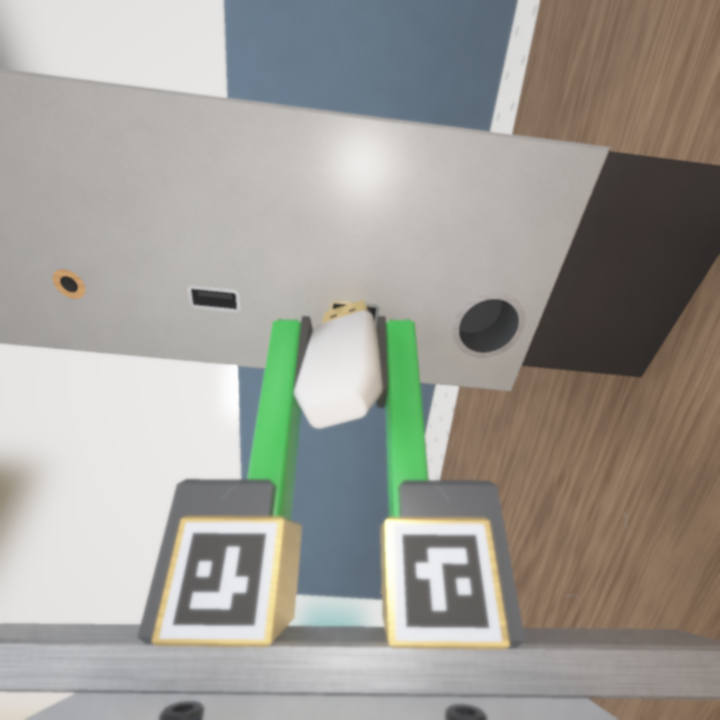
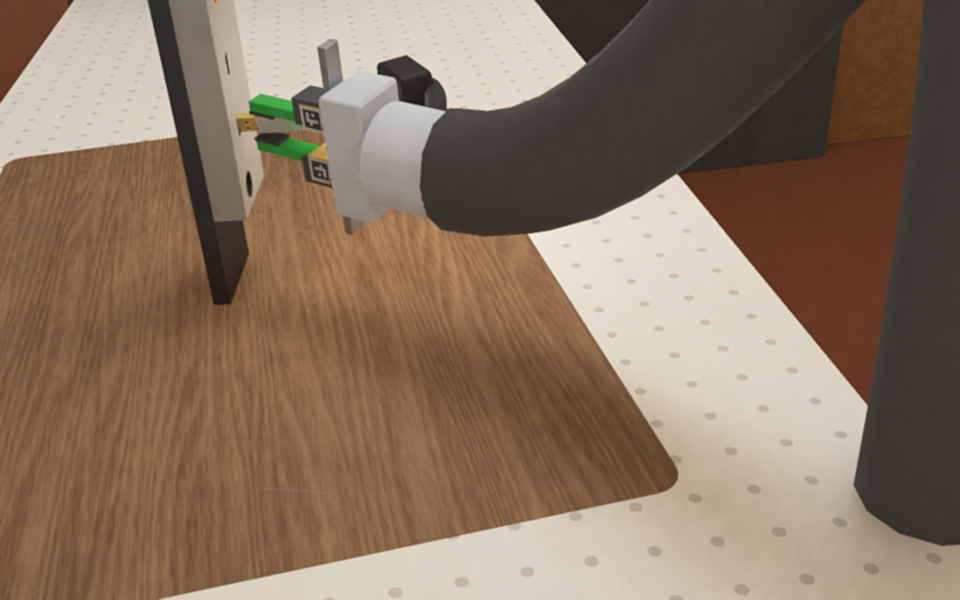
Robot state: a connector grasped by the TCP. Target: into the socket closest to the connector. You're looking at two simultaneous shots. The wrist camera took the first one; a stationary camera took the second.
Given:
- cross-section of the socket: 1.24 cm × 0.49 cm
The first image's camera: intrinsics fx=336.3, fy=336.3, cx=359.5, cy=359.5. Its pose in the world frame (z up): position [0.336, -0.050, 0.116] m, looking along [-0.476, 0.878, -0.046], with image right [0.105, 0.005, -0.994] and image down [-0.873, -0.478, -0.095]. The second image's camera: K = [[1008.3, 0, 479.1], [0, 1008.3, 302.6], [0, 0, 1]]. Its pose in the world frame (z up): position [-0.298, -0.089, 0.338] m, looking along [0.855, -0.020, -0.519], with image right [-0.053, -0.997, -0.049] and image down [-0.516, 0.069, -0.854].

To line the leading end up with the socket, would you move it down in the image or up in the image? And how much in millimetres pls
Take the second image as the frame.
down, 2.0 mm
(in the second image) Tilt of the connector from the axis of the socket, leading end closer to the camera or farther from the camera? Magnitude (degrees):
closer, 1 degree
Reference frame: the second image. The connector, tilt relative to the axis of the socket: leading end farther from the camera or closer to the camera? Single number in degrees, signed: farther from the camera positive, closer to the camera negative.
-1
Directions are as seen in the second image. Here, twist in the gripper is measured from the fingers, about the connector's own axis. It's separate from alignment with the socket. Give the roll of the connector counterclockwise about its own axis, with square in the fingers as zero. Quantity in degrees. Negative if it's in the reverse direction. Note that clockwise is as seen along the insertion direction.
19
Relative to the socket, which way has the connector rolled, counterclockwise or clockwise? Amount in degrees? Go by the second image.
counterclockwise, 25 degrees
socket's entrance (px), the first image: (354, 313)
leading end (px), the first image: (346, 312)
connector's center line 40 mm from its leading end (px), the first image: (337, 393)
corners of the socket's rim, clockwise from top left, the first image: (332, 302), (376, 307), (374, 323), (331, 319)
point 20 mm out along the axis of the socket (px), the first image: (352, 345)
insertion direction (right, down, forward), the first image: [0.01, -0.50, 0.86]
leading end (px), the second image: (238, 122)
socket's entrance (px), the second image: (238, 126)
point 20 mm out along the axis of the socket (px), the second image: (270, 124)
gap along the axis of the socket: 0.2 mm
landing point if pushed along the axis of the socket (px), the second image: (237, 122)
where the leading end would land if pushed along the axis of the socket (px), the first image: (346, 312)
